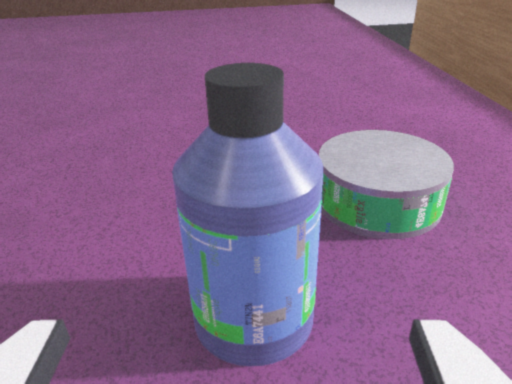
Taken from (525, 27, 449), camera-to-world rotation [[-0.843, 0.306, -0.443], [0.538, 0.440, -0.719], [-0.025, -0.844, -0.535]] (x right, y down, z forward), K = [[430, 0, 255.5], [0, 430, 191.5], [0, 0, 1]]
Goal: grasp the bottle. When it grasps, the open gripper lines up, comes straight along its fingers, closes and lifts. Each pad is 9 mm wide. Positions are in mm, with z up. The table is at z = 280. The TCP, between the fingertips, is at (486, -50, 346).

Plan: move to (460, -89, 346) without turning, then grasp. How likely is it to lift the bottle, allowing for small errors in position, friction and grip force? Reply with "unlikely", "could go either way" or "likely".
could go either way

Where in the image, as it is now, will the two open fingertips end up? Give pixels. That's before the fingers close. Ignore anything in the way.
(114, 233) and (376, 231)
